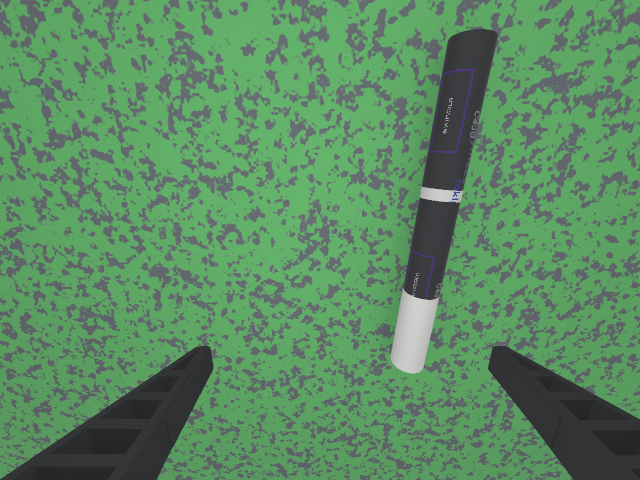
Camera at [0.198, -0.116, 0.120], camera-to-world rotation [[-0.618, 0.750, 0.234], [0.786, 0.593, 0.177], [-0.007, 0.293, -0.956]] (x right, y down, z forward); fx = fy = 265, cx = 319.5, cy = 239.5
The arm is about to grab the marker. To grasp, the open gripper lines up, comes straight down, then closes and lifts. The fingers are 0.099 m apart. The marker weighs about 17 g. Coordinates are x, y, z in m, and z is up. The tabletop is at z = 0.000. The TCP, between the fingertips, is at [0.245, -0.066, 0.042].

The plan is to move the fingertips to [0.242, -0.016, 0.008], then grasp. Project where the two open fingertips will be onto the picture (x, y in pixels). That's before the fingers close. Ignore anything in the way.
[325, 357] and [520, 357]

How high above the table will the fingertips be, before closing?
0.008 m

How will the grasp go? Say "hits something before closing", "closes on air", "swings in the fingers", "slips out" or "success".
success

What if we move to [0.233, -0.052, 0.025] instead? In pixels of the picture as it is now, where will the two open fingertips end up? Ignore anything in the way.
[273, 327] and [512, 326]
